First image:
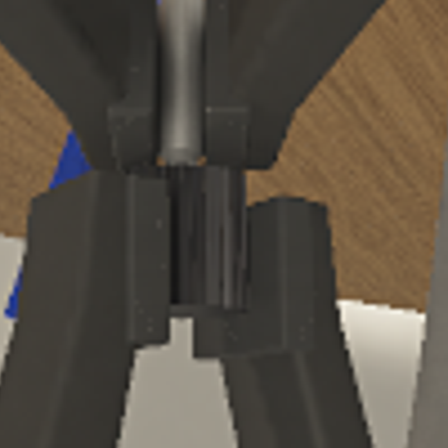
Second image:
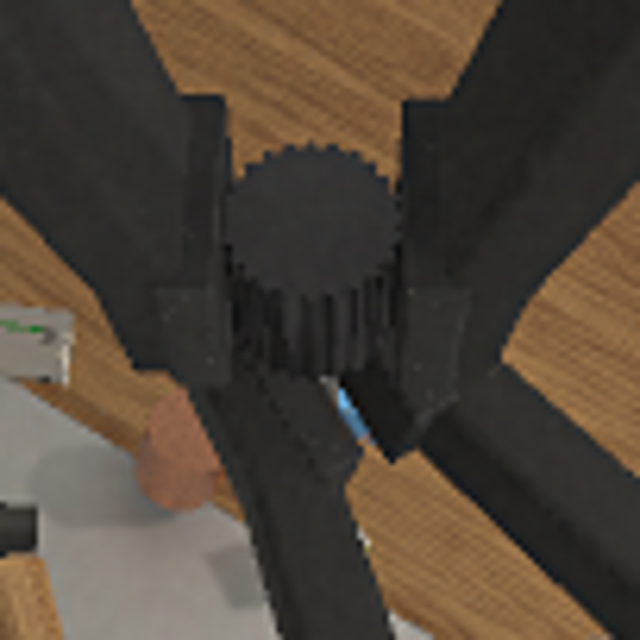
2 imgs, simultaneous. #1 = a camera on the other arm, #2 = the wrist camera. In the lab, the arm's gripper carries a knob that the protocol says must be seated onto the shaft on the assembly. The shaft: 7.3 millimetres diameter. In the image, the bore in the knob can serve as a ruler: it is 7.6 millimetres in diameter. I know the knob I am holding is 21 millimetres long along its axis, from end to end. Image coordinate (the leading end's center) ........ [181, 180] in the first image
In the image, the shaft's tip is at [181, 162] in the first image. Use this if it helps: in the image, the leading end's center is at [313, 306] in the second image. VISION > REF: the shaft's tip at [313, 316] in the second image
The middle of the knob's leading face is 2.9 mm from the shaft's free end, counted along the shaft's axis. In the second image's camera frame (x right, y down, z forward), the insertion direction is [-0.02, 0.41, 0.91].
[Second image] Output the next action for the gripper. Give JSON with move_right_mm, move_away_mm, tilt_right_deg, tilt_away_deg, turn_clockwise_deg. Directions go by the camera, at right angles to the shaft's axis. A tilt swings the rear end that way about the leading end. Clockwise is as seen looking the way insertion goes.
{"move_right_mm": 0.0, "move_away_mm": 0.1, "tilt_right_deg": 0, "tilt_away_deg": 0, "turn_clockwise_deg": 0}
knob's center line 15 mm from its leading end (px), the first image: [182, 274]
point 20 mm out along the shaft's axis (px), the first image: [181, 287]
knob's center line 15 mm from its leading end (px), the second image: [312, 245]
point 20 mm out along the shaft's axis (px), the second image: [312, 235]
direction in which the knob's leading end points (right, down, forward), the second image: [-0.01, 0.41, 0.91]
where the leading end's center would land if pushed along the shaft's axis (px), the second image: [313, 316]
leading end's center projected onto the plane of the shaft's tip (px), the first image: [181, 162]
